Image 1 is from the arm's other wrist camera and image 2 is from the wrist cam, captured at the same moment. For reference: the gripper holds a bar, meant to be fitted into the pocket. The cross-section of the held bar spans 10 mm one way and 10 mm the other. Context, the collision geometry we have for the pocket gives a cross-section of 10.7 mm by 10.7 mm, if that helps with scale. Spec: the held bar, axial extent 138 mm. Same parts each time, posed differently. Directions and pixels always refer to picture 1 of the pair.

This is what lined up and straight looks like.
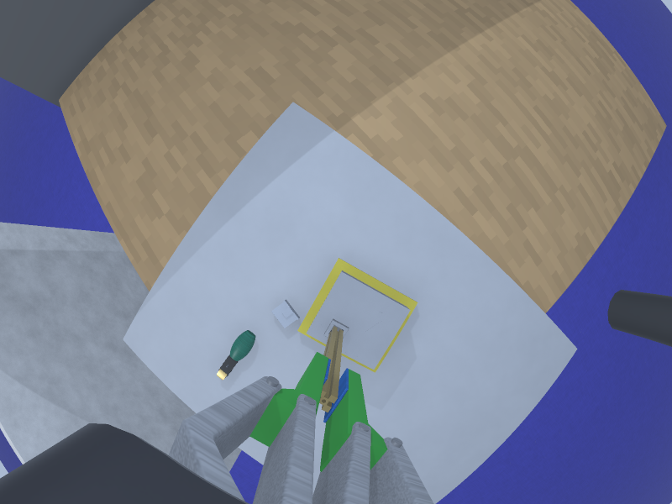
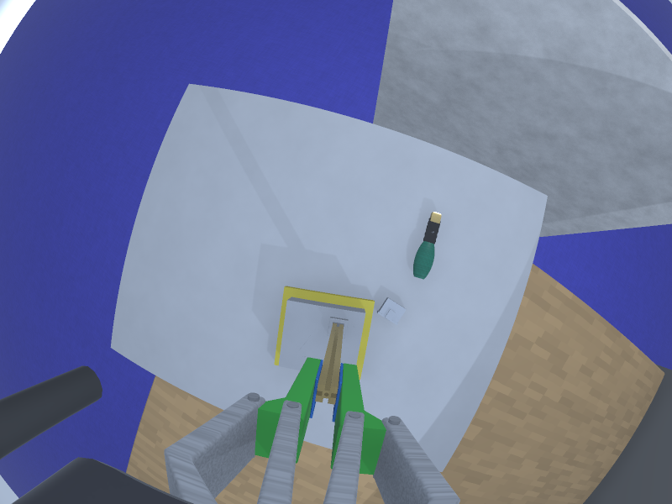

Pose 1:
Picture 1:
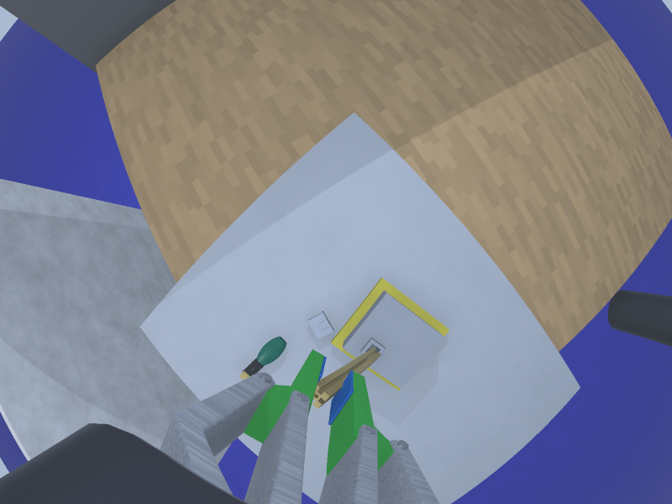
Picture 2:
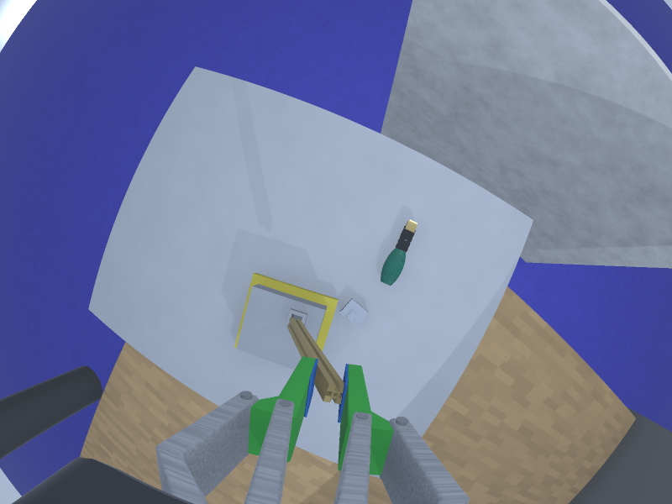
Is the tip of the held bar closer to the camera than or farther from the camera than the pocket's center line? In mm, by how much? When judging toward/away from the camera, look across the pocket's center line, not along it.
0 mm

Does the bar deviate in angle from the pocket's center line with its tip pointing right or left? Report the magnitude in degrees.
Right, 13.7°

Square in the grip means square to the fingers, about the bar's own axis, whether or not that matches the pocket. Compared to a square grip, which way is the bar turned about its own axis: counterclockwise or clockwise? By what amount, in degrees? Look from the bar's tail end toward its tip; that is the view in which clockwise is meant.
Clockwise, 9.2°

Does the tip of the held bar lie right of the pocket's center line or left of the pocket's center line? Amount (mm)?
0 mm

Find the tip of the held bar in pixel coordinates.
(374, 354)

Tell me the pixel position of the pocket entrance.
(373, 350)

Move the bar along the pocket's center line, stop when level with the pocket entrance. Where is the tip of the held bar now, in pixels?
(373, 350)
